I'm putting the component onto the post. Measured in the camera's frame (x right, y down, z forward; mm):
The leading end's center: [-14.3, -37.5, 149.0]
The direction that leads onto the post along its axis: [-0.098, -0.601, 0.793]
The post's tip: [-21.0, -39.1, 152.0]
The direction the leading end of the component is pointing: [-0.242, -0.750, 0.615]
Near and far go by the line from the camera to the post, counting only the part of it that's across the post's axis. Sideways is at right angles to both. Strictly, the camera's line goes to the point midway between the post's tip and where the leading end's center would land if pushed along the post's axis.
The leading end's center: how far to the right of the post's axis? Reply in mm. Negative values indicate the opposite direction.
6

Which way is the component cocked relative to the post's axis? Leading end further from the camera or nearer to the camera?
Nearer

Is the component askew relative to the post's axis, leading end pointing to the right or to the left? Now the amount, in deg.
Left, 9°
